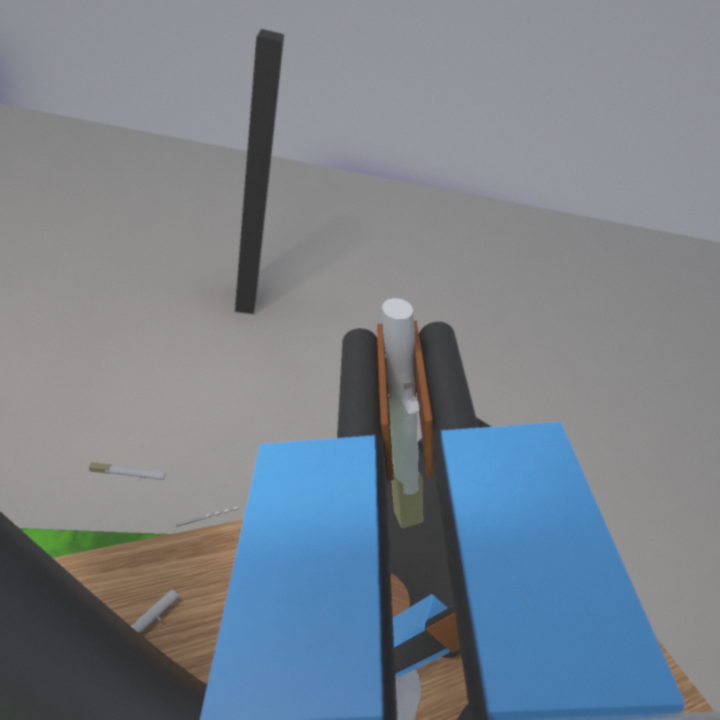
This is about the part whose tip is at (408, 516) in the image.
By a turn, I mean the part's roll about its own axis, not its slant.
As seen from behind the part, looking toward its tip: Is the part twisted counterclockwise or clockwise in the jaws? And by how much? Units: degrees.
Counterclockwise, 16 deg
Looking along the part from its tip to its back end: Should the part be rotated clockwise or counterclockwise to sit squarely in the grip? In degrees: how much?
Counterclockwise, 16 deg
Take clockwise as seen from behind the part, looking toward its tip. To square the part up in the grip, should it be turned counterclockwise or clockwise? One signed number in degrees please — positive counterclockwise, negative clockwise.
-16
